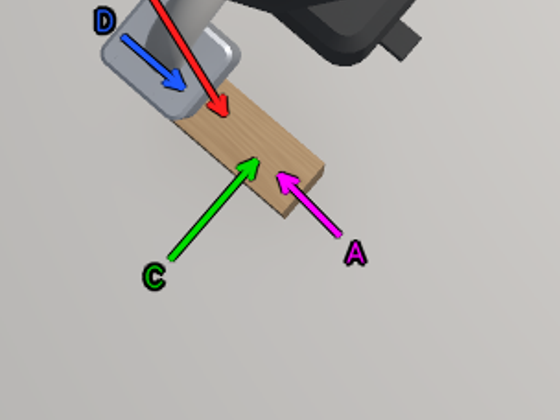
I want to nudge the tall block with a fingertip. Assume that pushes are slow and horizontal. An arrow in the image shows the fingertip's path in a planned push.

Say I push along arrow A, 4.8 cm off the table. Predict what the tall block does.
It slides along with almost no turn.
